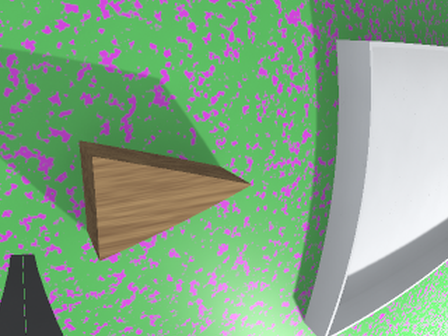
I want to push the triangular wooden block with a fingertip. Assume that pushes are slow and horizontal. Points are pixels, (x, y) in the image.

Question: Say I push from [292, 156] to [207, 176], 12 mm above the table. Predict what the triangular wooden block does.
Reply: It slides along with almost no turn.
